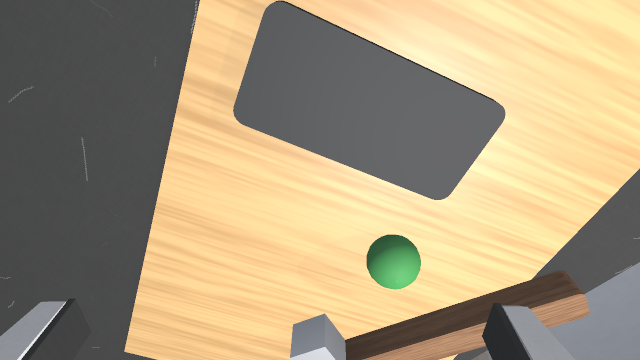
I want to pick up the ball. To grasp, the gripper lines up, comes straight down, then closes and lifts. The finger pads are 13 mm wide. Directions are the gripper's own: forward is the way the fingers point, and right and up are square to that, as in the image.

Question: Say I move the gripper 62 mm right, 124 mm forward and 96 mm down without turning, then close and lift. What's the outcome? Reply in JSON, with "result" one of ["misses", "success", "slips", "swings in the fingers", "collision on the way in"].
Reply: {"result": "success"}

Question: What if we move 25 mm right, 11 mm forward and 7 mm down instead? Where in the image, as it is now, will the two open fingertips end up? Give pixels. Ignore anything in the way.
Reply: (195, 300) and (550, 303)

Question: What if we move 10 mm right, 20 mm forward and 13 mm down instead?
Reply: (160, 293) and (483, 296)

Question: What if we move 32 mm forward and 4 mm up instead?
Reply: (135, 229) and (452, 232)
